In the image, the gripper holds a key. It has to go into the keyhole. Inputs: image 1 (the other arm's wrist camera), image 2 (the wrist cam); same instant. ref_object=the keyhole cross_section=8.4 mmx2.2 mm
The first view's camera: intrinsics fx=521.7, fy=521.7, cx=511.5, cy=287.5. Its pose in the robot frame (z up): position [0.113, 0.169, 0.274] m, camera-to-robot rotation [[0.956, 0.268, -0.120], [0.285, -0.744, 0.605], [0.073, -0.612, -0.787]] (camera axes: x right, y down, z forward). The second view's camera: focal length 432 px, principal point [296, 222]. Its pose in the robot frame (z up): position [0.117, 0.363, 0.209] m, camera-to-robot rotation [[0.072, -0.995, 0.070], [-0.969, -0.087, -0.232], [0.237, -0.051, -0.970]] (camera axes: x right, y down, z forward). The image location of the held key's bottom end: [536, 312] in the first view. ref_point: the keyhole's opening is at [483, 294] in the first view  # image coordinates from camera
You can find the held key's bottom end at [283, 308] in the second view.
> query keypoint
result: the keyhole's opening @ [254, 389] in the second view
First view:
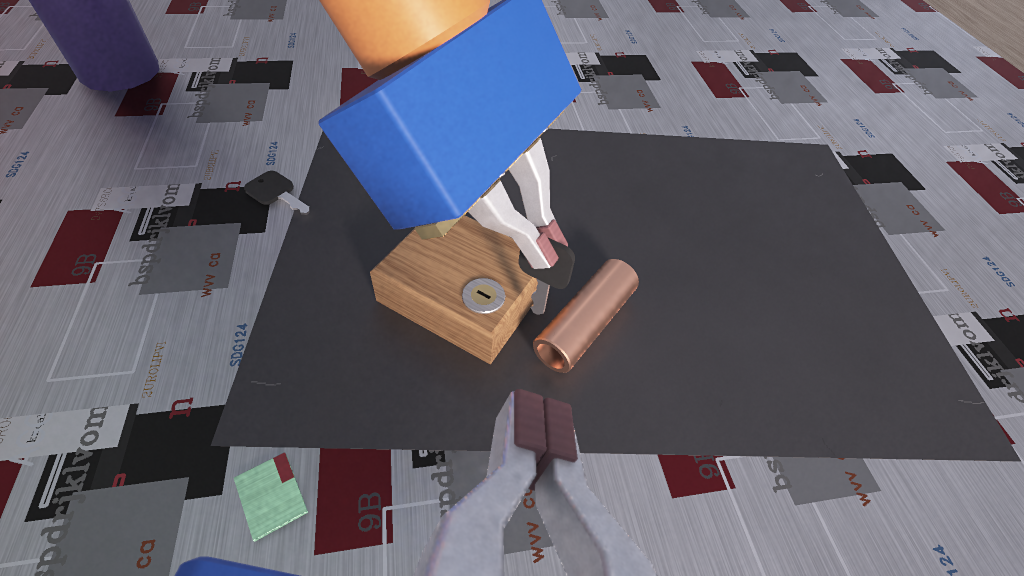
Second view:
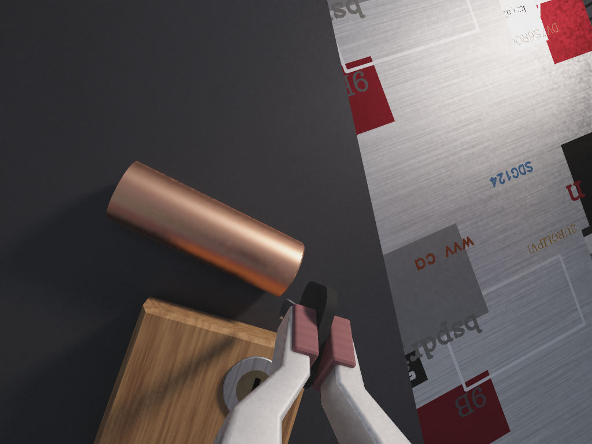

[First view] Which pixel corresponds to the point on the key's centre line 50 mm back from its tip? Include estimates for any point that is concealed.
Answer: [548, 245]
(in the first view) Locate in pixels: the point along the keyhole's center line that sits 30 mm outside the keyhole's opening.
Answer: [485, 258]
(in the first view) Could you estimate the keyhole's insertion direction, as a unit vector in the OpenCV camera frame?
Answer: [-0.07, 0.61, 0.79]
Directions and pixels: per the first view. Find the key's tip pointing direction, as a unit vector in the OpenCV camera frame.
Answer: [-0.07, 0.64, 0.77]
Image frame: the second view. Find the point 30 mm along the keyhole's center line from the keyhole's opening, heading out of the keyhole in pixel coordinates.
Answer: [269, 421]
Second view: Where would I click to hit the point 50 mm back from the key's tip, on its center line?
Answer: [317, 338]
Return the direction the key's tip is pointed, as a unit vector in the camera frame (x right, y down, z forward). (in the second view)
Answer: [-0.20, 0.05, 0.98]
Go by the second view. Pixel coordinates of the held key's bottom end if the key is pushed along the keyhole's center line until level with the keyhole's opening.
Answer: [279, 306]
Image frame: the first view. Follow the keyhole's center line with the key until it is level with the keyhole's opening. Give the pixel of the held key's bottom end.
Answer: [534, 320]
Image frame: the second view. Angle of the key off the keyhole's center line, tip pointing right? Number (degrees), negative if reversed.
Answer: 2
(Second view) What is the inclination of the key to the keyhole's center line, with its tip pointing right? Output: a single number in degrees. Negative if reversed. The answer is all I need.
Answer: 2
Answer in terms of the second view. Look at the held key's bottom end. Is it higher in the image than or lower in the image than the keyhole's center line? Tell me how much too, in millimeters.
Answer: Higher, 30 mm
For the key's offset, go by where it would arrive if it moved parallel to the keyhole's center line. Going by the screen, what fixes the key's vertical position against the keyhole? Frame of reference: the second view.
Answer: Bring it lower
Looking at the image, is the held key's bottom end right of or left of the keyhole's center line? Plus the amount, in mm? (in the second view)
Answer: Right, 9 mm
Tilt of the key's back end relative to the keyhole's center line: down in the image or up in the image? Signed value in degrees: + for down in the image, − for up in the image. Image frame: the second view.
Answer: 0
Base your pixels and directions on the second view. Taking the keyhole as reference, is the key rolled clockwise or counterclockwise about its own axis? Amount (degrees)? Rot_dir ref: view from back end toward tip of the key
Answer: 0°
